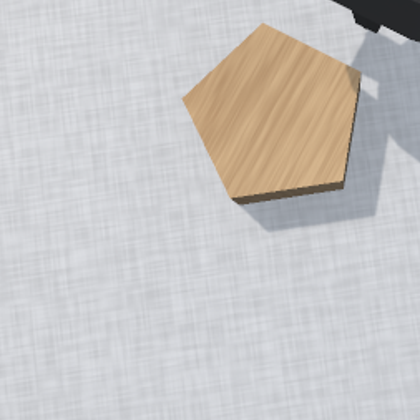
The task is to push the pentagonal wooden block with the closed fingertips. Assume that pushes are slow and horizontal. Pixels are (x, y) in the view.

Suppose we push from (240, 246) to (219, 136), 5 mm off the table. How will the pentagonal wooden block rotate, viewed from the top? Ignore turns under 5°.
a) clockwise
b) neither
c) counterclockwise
a

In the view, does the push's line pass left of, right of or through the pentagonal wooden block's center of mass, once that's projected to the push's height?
Left of it

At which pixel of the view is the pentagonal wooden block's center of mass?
(278, 120)

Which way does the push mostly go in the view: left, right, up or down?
up
